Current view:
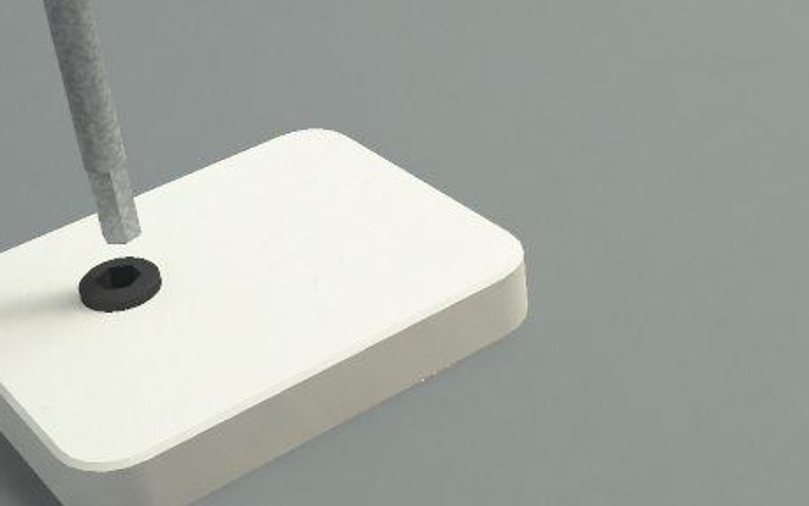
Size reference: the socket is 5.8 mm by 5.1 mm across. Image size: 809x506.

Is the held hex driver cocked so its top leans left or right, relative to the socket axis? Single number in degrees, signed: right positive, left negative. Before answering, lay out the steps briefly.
Bottom at (122, 236)
20 mm back along its center line: (86, 86)
If it were straight, that would be at (88, 87)
The difference has a component of 1.9 px left
At about 8.94 px/mm, that's 1.9 / 8.94 = 0.2 mm
Its top leans asin(0.2 / 20) = 1° that way, so its bottom points right
So: -1

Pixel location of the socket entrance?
(118, 277)

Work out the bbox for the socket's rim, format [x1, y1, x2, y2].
[95, 264, 141, 290]

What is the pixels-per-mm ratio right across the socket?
8.4

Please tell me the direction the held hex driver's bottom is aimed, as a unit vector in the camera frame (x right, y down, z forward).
[0.12, 0.87, 0.47]

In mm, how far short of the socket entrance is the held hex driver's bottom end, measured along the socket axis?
5.7 mm

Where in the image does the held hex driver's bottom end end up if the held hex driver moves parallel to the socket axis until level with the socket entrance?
(131, 275)
